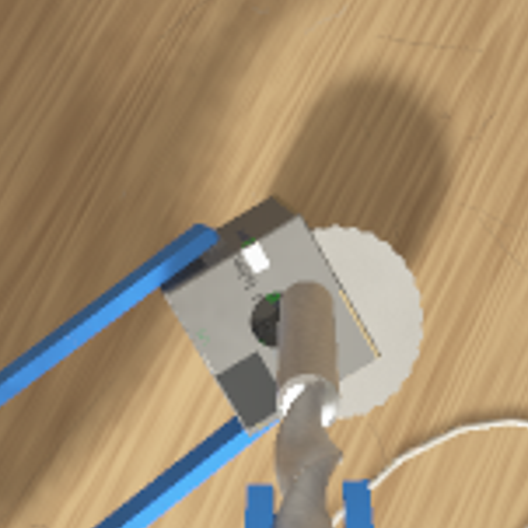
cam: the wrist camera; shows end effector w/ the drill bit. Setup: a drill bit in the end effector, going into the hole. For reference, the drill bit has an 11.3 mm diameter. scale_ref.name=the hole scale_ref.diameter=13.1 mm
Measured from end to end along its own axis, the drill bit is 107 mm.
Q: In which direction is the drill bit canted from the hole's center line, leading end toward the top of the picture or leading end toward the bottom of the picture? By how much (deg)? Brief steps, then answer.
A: Leading end at [306, 304]
50 mm back along its center line: [308, 411]
If it were straight, that would be at [370, 371]
The difference has a component of 39.2 px toward the bottom of the picture
At about 5.62 px/mm, that's 39.2 / 5.62 = 7.0 mm
Its rear end leans asin(7.0 / 50) = 8° that way, so its leading end points toward the top of the picture
So: 8° up
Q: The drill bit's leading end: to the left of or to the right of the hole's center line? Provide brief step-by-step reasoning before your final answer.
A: Leading end at [306, 304], hole at [279, 320]
Gap along the axis ≈ 22.2 mm
Pushed straight in, it lands at [285, 281]
Its miss has a component of 6.0 px right
Scale that way ≈ 4.38 px/mm
Offset = 6.0 / 4.38 = 1.4 mm
So: Right
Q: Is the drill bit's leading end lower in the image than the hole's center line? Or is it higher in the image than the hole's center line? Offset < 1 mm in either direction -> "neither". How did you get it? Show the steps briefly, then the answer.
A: Leading end at [306, 304], hole at [279, 320]
Gap along the axis ≈ 22.2 mm
Pushed straight in, it lands at [285, 281]
Its miss has a component of 38.4 px toward the top of the picture
Scale that way ≈ 4.36 px/mm
Offset = 38.4 / 4.36 = 8.8 mm
So: Higher
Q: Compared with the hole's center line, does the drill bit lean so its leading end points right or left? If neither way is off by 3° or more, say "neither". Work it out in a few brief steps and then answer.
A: Leading end at [306, 304]
50 mm back along its center line: [308, 411]
If it were straight, that would be at [370, 371]
The difference has a component of 59.3 px left
At about 5.66 px/mm, that's 59.3 / 5.66 = 10.5 mm
Its rear end leans asin(10.5 / 50) = 12° that way, so its leading end points right
So: Right
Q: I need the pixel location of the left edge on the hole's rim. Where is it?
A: [250, 321]
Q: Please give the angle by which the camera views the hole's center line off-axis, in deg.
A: 18
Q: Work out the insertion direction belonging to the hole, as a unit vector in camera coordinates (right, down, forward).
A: [-0.20, -0.15, 0.97]
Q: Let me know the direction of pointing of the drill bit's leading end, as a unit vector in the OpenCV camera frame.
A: [0.02, -0.28, 0.96]
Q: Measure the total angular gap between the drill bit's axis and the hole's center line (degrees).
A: 15
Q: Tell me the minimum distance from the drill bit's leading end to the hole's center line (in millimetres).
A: 8.9
